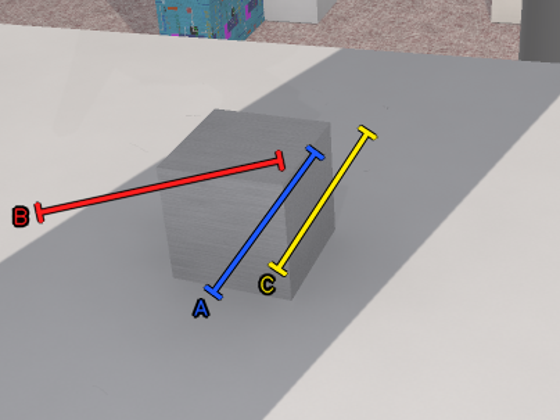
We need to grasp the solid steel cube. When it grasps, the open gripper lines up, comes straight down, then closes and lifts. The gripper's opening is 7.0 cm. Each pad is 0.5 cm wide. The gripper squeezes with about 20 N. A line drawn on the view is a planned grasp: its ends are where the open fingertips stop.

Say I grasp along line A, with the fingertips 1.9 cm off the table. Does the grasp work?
Yes
